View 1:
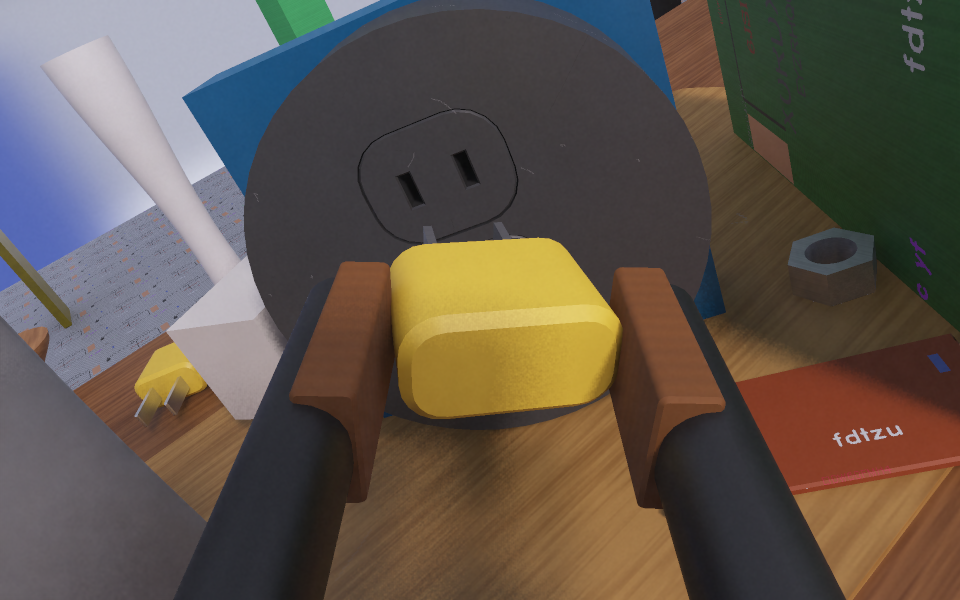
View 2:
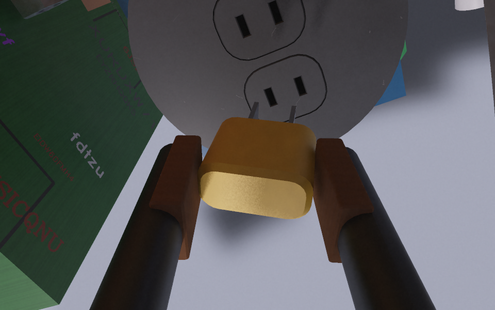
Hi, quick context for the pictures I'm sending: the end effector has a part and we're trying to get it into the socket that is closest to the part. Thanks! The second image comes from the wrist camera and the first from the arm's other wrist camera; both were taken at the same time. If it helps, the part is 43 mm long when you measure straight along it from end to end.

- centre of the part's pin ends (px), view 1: [462, 239]
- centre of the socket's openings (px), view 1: [437, 180]
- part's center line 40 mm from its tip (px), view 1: [510, 356]
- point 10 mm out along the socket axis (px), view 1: [434, 199]
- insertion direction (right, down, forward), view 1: [0.01, -0.53, 0.85]
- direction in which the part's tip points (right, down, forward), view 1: [-0.18, -0.45, 0.87]
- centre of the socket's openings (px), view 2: [285, 91]
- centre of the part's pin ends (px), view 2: [274, 111]
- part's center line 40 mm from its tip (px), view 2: [254, 187]
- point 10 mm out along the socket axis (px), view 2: [287, 101]
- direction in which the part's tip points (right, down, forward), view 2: [0.19, -0.58, 0.79]
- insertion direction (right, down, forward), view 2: [0.01, -0.53, 0.85]
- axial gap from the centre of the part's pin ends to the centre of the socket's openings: 23.8 mm
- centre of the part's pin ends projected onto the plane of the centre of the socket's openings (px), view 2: [271, 86]
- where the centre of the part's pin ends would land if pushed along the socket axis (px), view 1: [465, 189]
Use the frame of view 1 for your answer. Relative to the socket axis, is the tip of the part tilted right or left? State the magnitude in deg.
left, 10°
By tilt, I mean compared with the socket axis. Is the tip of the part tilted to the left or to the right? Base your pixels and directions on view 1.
The tip is tilted to the left.
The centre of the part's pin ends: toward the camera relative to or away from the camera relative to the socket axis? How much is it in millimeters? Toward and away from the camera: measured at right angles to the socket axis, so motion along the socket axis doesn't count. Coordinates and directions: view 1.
away, 1.1 mm
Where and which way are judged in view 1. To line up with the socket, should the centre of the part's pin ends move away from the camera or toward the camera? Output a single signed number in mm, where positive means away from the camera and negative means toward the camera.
-1.1
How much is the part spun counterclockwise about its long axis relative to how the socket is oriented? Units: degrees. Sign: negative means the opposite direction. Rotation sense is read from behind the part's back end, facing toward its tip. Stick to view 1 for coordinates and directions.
-23
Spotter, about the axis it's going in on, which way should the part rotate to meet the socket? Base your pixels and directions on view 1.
Counterclockwise
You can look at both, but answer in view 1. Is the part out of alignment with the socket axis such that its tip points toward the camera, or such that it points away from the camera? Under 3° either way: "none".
away
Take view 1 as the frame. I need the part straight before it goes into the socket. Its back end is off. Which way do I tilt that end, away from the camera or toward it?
Away from the camera.
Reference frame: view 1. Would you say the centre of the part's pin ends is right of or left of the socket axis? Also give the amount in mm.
right, 6.1 mm
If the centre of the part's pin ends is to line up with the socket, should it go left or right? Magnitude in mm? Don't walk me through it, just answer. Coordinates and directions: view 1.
left, 6.1 mm
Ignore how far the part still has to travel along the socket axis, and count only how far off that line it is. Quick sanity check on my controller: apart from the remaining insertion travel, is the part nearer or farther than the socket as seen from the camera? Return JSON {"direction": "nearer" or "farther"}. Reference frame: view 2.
{"direction": "nearer"}
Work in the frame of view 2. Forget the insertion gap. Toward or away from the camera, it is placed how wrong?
Too much toward the camera
